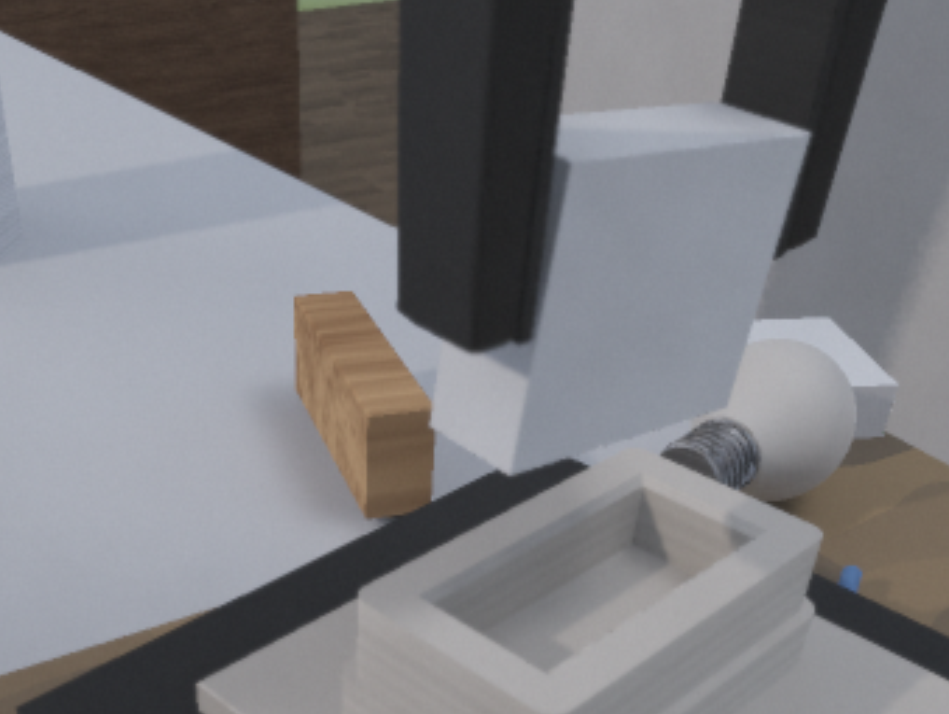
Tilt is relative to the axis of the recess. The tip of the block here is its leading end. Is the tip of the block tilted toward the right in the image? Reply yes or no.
no

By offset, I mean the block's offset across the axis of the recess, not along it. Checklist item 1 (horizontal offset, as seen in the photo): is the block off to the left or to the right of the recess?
Left

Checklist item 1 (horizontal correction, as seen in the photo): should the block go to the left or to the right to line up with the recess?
Right

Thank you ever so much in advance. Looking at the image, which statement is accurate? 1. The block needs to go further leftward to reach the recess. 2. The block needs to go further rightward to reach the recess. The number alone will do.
2

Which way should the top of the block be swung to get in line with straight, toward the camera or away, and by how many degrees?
Toward the camera, 3°

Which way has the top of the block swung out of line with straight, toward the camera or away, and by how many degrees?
Away from the camera, 3°

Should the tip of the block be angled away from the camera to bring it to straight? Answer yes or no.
yes

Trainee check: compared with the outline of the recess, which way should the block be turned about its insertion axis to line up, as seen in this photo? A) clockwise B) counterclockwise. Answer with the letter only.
B

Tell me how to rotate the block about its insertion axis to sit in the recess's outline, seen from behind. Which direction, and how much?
Counterclockwise, 5 degrees

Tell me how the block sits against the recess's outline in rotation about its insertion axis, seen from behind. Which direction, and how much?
Clockwise, 5 degrees
